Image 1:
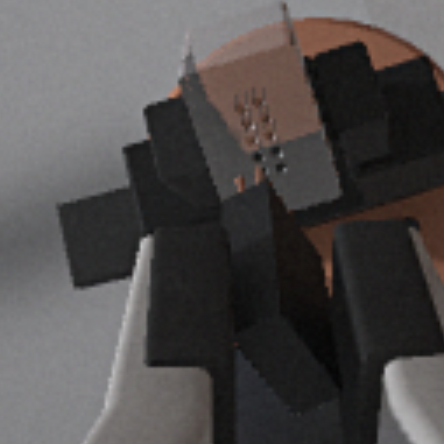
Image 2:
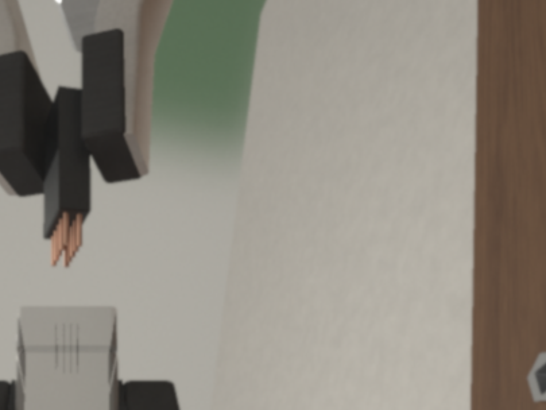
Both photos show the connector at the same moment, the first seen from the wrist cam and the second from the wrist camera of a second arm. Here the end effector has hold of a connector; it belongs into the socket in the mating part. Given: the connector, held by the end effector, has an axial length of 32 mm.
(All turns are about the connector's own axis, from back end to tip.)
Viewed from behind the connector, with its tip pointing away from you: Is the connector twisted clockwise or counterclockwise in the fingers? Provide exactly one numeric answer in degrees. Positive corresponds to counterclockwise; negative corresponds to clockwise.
31
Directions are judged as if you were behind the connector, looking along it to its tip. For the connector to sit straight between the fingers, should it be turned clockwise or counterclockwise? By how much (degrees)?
Clockwise, 31°
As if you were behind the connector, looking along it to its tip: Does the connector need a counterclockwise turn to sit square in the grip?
No
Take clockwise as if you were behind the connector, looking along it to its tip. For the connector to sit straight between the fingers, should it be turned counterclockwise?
No
